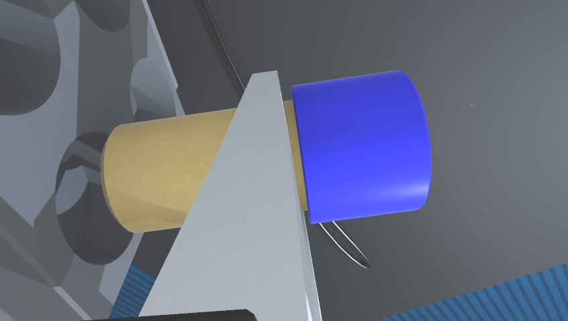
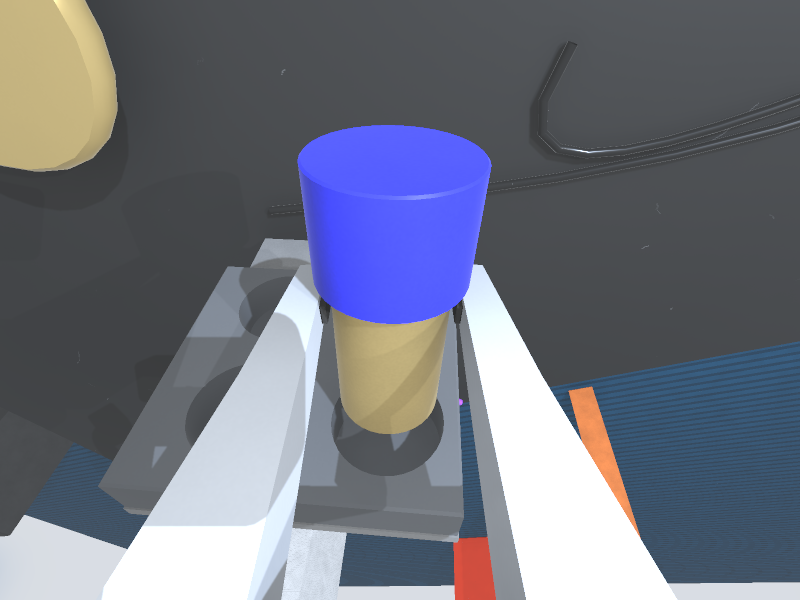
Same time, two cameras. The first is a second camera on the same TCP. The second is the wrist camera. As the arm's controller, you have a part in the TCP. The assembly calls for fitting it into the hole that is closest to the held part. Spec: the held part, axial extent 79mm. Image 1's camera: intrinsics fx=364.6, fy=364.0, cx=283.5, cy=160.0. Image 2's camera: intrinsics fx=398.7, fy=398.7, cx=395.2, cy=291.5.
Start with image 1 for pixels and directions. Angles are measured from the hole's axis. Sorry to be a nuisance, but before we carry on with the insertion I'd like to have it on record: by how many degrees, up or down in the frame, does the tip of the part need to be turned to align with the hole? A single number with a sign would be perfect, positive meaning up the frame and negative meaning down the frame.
+2°
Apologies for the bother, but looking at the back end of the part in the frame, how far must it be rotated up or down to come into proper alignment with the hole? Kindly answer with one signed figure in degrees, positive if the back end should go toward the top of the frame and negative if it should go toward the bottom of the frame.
-2°
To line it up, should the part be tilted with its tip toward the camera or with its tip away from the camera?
Tilt it 4° with its tip away from the camera.
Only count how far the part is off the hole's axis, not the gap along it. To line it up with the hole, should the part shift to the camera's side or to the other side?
the camera's side
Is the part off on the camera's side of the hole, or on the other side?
the other side
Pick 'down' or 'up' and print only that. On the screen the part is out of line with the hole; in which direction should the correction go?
down
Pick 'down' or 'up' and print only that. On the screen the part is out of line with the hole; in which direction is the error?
up
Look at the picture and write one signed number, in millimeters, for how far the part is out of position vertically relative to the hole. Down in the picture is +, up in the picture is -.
-4 mm
